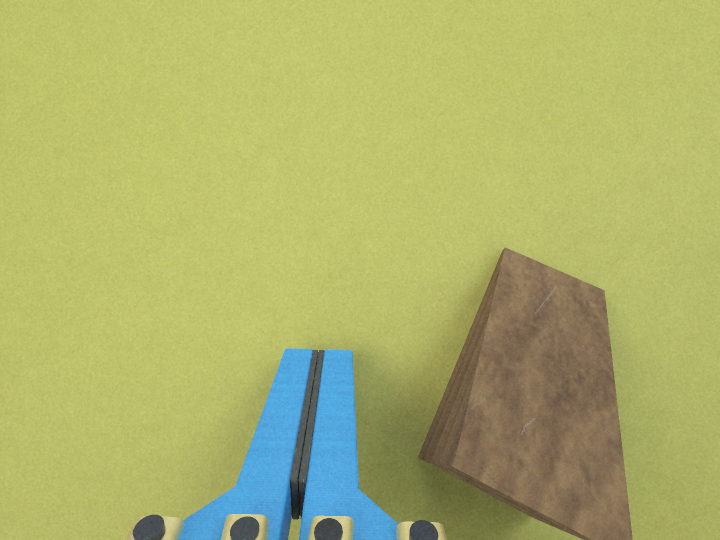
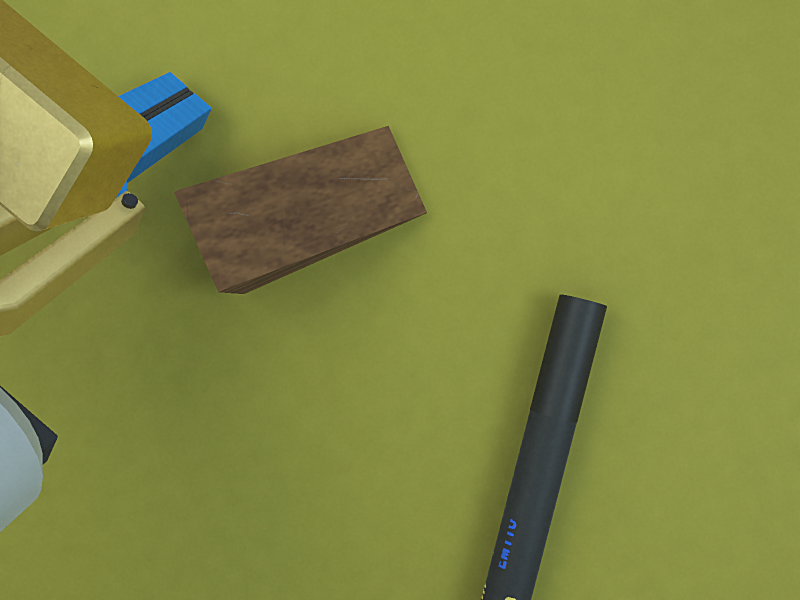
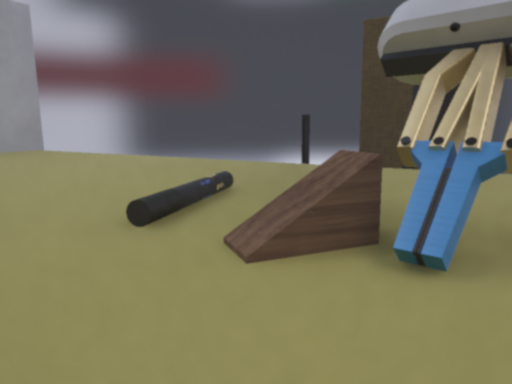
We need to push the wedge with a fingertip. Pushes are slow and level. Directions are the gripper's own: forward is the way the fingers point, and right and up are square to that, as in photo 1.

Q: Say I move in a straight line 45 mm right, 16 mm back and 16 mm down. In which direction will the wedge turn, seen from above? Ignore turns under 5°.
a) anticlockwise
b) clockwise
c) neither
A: a

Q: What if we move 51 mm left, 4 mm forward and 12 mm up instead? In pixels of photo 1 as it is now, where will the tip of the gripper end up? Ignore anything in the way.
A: (133, 318)

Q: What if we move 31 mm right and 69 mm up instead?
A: (457, 105)
